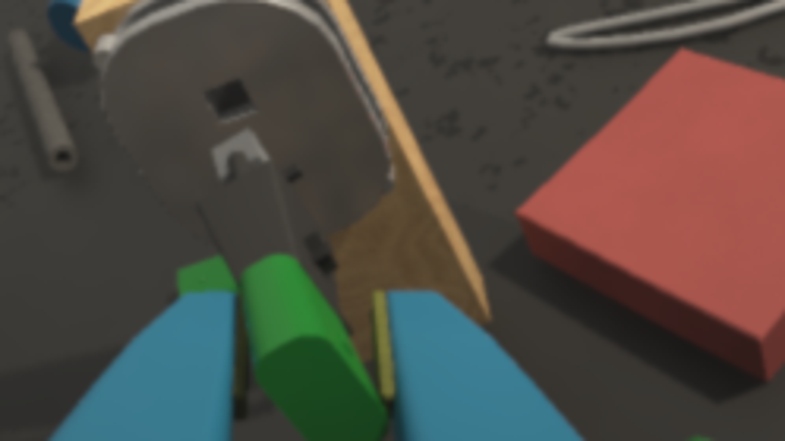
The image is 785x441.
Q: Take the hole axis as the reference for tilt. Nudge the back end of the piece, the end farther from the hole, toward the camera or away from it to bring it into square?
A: Away from it
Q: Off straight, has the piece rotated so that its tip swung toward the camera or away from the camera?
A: Away from the camera
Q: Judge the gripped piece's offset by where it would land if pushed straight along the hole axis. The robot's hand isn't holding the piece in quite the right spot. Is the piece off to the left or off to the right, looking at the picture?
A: It's off to the right.
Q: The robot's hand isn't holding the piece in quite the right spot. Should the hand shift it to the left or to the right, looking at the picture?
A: It should shift it to the left.
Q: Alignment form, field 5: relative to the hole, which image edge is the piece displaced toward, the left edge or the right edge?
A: Right edge
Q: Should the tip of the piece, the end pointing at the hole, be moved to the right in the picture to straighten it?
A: Yes
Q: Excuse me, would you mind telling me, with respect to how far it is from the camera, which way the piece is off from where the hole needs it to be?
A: Too near the camera
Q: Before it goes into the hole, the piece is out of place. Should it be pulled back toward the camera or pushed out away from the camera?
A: Pushed out
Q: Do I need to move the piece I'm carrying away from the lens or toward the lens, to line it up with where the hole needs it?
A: I need to move it away from the lens.
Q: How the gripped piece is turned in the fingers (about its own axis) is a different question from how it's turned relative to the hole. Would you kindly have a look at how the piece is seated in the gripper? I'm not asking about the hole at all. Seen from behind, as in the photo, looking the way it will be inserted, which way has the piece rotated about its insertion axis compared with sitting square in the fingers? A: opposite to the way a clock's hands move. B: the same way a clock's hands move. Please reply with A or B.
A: A
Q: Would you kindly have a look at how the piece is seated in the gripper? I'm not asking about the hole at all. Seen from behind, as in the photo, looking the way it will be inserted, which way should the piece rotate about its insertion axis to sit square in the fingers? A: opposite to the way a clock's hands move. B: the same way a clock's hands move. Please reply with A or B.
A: B
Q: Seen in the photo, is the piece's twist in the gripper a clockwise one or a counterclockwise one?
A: It's a counterclockwise twist.
